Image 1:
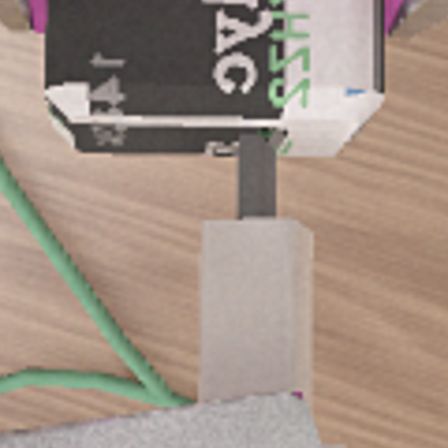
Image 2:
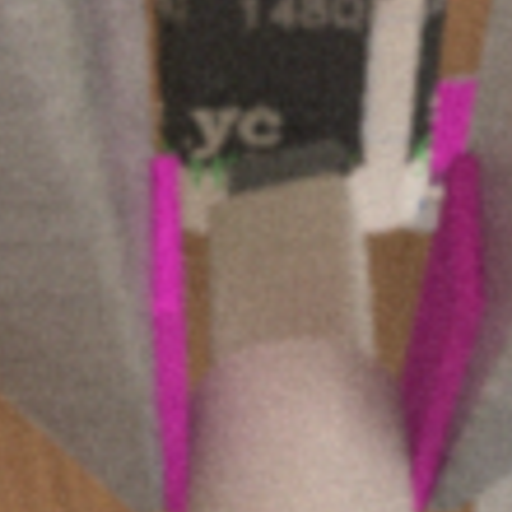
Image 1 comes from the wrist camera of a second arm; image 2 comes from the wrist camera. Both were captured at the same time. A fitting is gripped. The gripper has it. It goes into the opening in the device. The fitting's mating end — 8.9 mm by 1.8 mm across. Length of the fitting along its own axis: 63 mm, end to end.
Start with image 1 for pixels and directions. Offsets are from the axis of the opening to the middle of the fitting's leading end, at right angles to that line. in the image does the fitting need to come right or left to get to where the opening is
right
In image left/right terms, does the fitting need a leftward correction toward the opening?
No
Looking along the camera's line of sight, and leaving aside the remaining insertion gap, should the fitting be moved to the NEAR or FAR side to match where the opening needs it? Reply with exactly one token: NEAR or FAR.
NEAR
